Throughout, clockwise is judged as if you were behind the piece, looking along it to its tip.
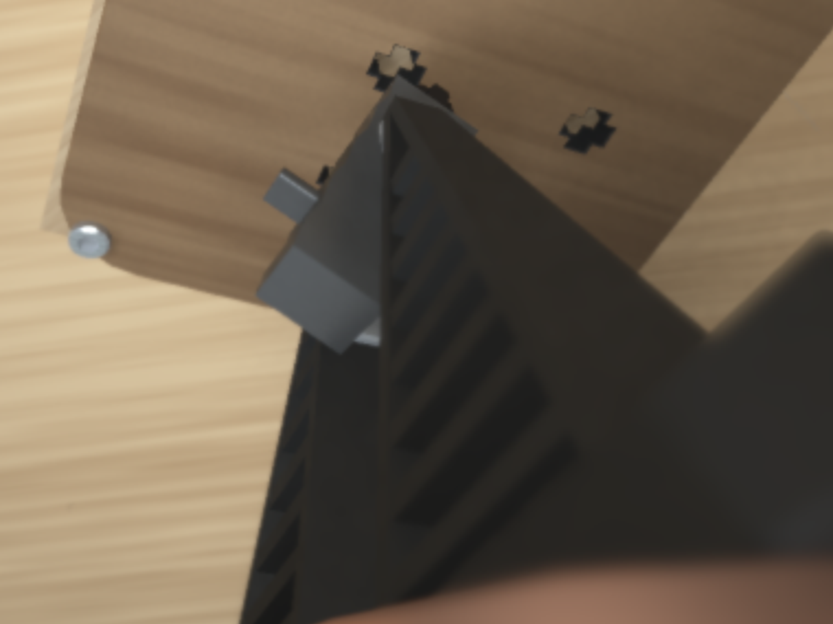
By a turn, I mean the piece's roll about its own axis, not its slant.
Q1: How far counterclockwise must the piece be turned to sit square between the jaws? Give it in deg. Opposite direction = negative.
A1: 7
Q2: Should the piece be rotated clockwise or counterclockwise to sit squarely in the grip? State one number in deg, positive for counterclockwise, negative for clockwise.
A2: 7
